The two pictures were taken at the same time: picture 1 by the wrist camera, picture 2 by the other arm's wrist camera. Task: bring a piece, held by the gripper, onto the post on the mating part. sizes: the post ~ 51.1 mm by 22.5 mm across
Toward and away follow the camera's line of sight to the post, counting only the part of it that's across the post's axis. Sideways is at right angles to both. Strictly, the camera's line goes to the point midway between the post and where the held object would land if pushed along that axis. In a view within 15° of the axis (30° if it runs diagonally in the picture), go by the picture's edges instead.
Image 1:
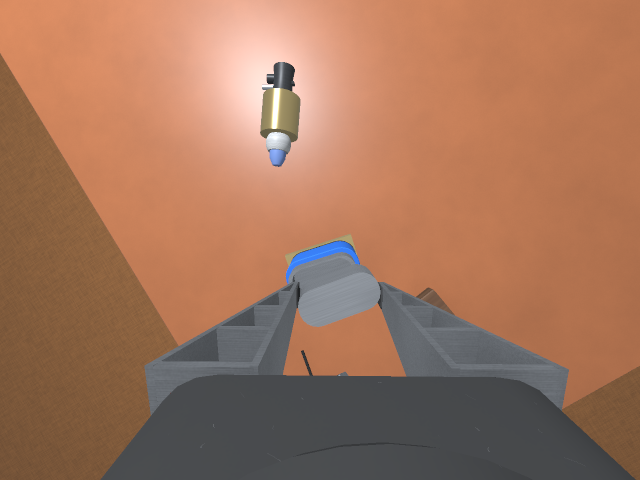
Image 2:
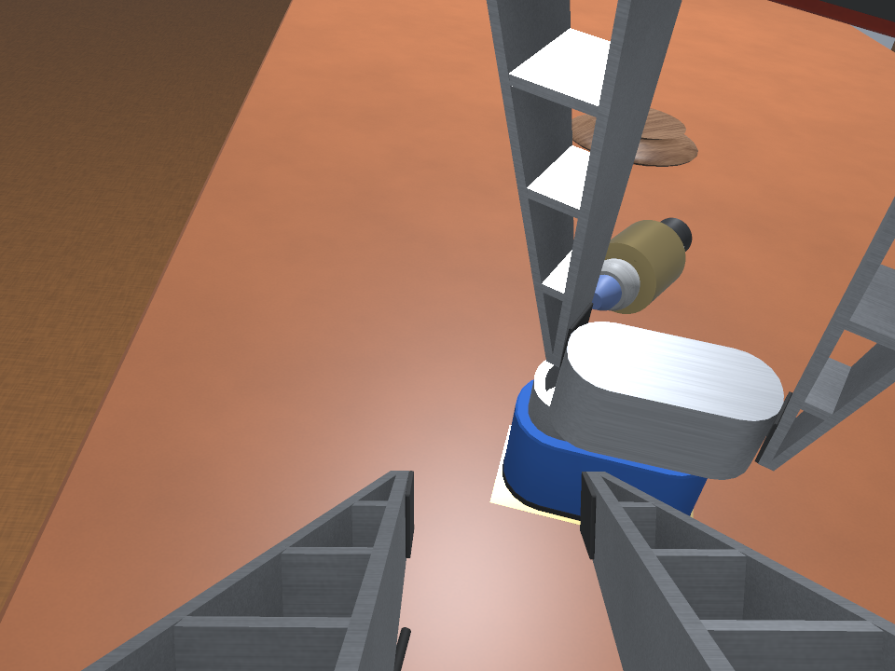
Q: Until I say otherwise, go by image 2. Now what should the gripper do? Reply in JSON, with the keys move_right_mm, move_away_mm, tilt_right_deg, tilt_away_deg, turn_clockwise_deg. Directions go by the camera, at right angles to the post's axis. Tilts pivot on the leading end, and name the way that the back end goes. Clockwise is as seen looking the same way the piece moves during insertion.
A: {"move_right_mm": -9.1, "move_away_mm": 9.9, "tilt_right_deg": -1, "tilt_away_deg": -2, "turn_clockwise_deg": 3}

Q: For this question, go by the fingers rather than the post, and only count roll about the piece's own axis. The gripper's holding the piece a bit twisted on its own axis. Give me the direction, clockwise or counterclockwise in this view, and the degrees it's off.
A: Counterclockwise, 21°

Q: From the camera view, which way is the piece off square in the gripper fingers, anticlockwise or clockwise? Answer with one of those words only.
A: anticlockwise

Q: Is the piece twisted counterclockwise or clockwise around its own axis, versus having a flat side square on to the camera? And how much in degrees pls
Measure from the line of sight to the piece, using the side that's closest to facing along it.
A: Counterclockwise, 15°
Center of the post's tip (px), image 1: [322, 276]
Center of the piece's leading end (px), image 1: [337, 288]
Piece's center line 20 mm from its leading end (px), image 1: [338, 298]
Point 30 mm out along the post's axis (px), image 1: [321, 291]
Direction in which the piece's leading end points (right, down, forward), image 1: [-0.01, -0.14, 0.99]
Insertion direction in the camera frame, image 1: [0.01, -0.17, 0.98]
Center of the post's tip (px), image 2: [624, 396]
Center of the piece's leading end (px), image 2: [649, 429]
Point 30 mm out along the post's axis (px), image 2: [651, 317]
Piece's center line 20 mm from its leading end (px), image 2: [671, 377]
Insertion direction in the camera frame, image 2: [-0.08, 0.72, 0.69]
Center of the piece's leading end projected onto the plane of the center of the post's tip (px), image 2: [648, 432]
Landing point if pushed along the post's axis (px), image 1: [337, 287]

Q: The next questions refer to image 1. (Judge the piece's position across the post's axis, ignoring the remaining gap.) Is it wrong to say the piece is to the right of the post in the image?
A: No

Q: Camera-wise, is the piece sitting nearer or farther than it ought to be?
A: farther
